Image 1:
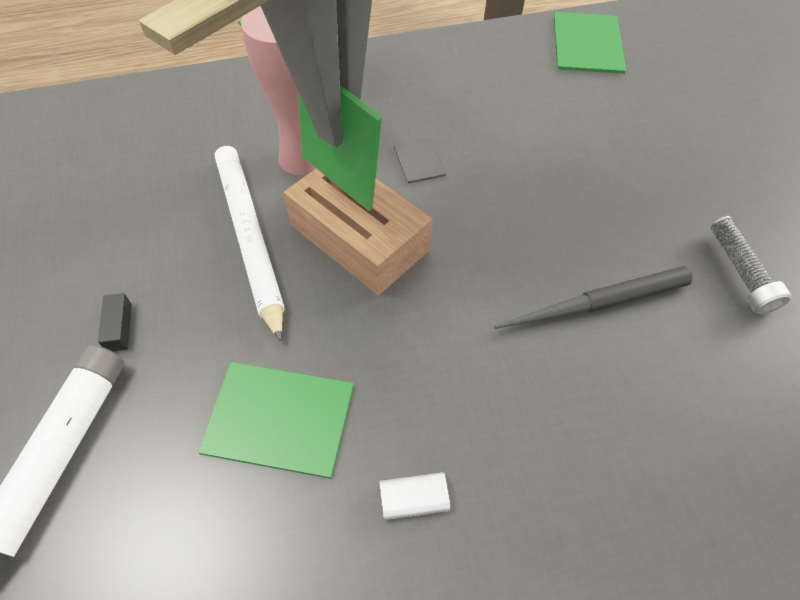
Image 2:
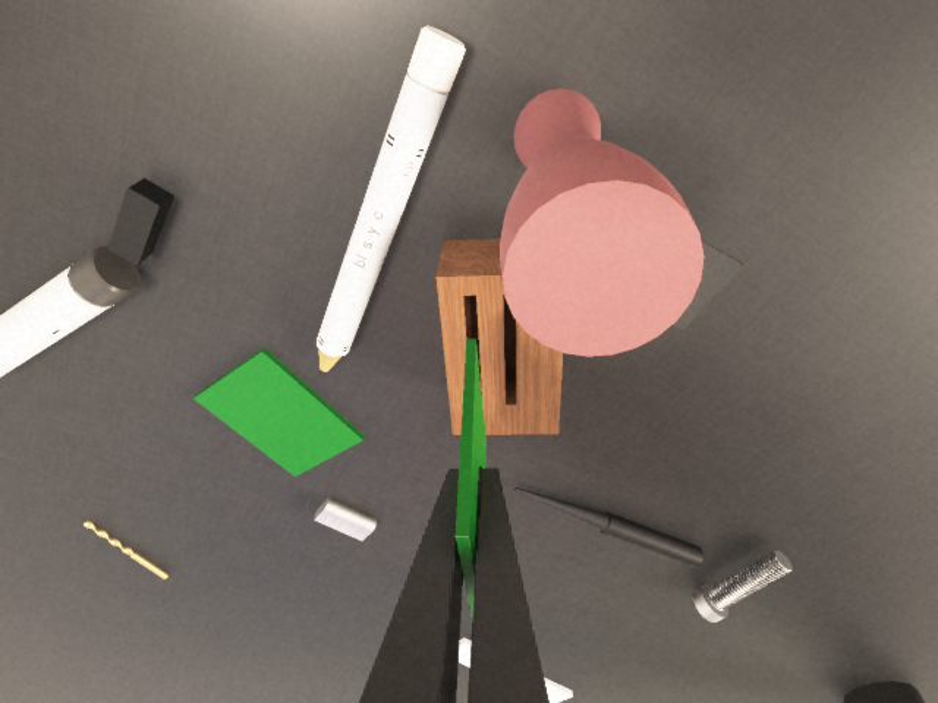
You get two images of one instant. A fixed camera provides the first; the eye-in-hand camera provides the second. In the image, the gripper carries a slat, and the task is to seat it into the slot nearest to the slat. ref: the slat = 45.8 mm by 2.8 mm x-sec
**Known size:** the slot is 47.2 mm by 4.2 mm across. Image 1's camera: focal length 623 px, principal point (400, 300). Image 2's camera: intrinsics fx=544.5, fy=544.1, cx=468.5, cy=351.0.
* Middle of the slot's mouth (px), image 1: (337, 212)
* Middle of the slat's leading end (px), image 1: (336, 182)
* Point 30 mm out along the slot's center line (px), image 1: (332, 171)
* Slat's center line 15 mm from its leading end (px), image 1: (337, 162)
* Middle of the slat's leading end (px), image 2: (477, 393)
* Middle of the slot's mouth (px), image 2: (473, 354)
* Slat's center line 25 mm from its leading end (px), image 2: (475, 458)
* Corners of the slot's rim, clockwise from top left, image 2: (463, 295), (476, 295), (482, 405), (471, 405)
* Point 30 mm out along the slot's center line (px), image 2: (469, 413)
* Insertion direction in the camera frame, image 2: [0.05, -0.59, 0.81]
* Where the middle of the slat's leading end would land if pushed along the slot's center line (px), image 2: (479, 354)
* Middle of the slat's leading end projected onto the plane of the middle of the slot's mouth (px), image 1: (339, 210)
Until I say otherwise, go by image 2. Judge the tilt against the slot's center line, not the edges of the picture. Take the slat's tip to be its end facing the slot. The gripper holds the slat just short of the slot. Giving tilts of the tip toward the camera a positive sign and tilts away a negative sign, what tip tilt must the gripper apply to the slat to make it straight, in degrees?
-6°
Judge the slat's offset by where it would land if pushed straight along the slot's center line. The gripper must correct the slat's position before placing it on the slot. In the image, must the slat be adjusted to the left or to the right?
To the left
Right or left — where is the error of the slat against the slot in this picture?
Right
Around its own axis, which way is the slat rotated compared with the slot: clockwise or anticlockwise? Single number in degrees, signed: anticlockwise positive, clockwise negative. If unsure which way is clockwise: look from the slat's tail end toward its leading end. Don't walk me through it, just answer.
1
